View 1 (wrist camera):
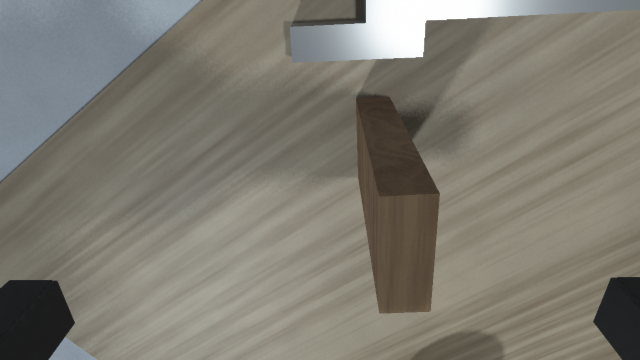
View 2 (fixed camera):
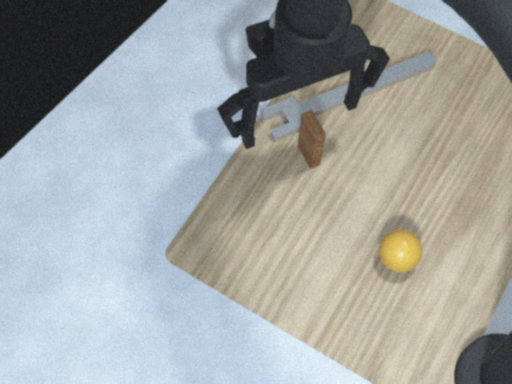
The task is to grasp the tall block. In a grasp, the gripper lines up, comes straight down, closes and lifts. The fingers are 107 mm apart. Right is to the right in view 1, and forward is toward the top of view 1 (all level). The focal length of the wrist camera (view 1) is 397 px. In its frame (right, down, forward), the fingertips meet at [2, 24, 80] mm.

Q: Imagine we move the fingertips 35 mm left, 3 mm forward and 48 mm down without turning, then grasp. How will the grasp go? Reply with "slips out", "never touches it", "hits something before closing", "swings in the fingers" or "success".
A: hits something before closing
